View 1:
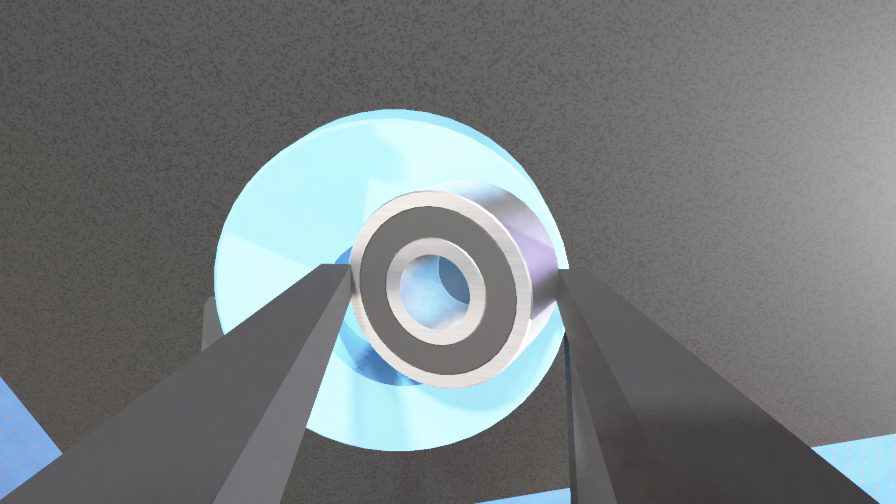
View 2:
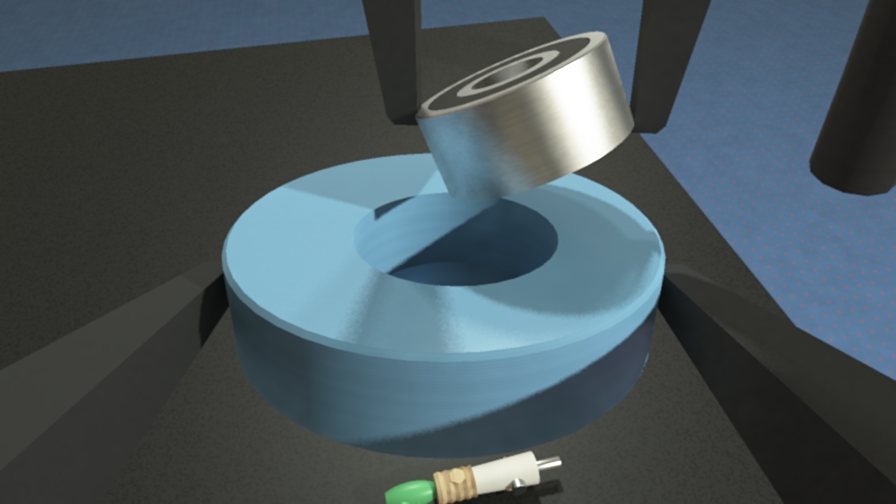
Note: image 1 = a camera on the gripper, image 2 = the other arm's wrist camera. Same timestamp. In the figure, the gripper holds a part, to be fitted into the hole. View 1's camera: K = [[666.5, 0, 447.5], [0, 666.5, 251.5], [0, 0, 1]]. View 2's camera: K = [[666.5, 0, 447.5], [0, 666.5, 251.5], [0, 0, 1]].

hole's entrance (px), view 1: (401, 311)
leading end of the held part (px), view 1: (469, 271)
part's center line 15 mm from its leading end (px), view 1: (438, 290)
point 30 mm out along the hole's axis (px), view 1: (388, 376)
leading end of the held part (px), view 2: (537, 154)
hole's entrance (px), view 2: (455, 233)
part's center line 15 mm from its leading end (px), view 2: (510, 81)
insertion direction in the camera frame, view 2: [-0.01, 0.88, 0.48]
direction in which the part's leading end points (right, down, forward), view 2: [0.39, 0.85, 0.34]
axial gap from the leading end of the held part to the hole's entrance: 10.7 mm
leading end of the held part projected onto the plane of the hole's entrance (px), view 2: (534, 205)
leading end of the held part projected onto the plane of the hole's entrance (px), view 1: (468, 254)
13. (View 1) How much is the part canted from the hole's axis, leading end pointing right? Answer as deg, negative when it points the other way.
24.2
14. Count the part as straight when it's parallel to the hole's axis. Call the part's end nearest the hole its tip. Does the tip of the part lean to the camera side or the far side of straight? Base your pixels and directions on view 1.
It leans to the far side, by 2.1°.
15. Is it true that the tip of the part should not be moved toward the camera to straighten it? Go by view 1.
No
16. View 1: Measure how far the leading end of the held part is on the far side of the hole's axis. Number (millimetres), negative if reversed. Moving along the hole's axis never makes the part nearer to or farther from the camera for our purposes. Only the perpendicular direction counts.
-15.2
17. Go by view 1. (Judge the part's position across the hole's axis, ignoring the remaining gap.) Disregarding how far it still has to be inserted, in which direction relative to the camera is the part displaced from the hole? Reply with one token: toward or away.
toward
